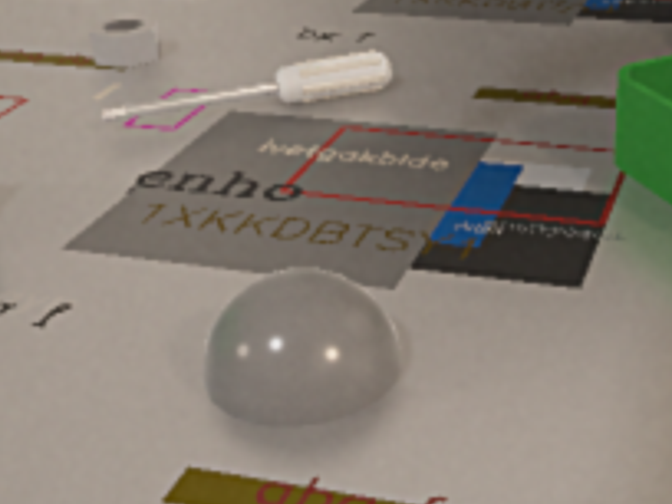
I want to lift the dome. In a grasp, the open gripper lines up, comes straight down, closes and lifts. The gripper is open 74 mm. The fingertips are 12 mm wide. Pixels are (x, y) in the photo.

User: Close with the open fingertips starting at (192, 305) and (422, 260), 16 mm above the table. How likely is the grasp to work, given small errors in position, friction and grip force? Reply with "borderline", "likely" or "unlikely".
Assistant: unlikely
